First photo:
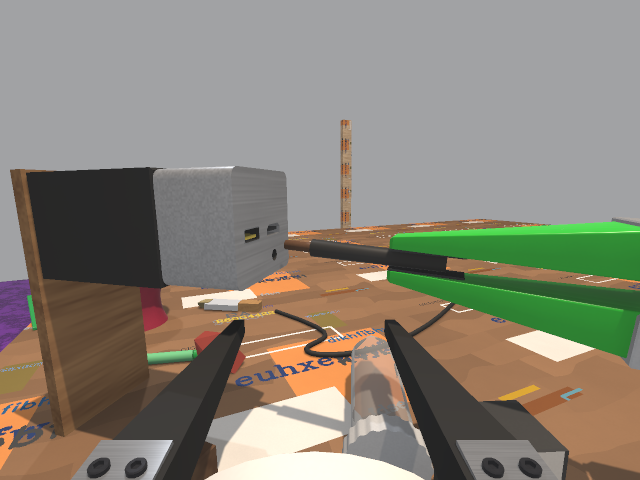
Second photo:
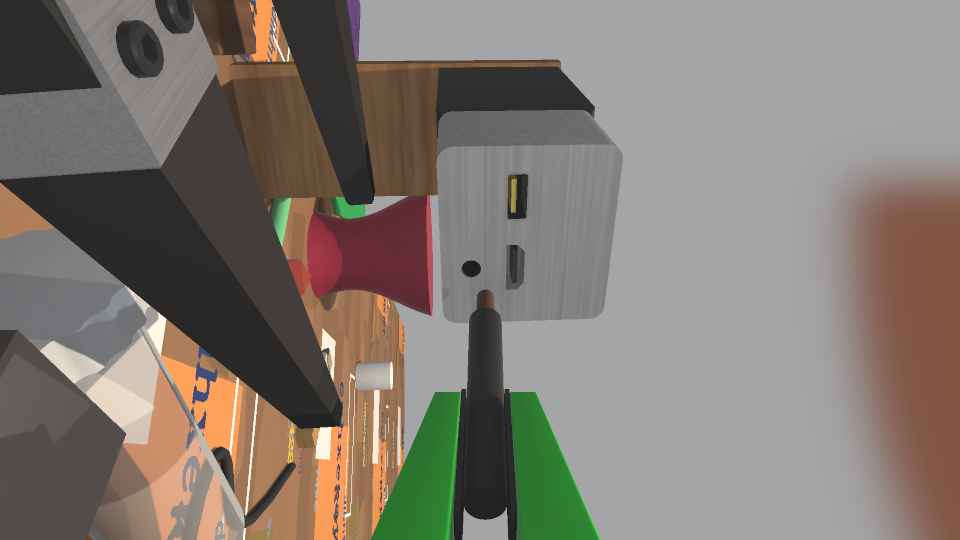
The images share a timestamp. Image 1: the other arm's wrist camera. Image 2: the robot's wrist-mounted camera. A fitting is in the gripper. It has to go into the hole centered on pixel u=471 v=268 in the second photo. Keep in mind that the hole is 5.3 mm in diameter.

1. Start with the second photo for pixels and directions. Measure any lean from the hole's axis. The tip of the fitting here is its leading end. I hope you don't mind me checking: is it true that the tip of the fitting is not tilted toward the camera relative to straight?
Yes
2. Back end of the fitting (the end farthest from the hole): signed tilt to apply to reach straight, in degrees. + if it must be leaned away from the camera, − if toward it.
5.9°
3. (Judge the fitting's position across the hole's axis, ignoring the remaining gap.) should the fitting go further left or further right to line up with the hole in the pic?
further left
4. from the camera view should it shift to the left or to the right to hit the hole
to the left
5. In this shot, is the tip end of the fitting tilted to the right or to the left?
It's tilted to the right.
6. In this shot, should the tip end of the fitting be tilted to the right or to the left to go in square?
It should be tilted to the left.
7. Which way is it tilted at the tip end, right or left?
right
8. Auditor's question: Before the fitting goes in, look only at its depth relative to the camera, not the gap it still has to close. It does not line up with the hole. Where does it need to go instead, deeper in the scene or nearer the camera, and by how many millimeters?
Nearer the camera, 7.8 mm
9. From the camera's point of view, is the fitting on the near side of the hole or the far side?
The far side.
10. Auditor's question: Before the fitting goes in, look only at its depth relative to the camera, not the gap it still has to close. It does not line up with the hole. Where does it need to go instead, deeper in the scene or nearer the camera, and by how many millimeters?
Nearer the camera, 7.8 mm
